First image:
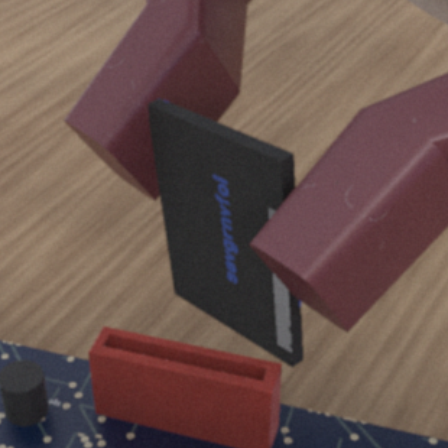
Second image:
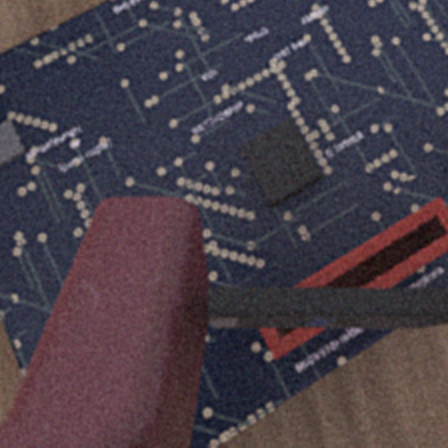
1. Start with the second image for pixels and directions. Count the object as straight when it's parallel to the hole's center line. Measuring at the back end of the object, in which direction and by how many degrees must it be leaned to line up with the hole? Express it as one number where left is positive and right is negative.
+5°

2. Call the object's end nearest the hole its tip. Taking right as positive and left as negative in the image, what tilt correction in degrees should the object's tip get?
5°

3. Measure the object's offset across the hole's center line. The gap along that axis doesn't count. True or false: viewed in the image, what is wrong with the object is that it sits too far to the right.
False

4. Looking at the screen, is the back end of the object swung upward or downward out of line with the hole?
upward

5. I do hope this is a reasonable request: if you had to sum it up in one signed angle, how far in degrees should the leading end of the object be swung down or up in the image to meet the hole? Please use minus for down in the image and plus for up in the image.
+3°

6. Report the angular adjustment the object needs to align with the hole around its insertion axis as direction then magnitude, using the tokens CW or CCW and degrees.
CCW 30

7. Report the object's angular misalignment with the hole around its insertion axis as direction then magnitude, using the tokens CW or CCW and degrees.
CW 30

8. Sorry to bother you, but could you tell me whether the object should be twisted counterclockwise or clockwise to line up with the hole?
Counterclockwise

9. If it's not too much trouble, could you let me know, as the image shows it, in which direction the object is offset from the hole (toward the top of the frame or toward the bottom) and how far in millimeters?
Toward the bottom of the frame, 5 mm

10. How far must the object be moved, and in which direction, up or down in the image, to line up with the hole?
5 mm up
